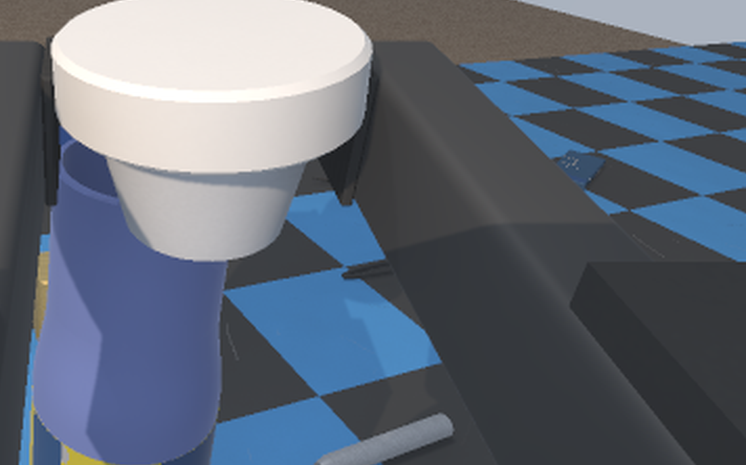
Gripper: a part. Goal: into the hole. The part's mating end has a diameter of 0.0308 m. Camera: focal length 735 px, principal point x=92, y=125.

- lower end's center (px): x=203, y=214
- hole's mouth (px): x=146, y=163
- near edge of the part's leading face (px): x=202, y=261
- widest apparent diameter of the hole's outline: 170 px
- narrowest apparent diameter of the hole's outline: 71 px
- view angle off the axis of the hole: 65°
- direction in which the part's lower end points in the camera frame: [0.05, 0.90, 0.44]
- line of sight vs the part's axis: 57°
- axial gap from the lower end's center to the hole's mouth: 3 mm
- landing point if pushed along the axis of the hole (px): x=201, y=229

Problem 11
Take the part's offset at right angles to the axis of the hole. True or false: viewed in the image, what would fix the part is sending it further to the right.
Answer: False

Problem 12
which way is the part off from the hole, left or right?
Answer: right

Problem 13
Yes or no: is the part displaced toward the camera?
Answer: Yes

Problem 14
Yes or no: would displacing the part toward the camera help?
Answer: No

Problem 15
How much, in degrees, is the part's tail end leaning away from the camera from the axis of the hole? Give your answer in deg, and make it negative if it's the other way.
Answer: -5

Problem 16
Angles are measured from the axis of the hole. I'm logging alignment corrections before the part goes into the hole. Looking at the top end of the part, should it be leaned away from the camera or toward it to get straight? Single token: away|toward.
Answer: away
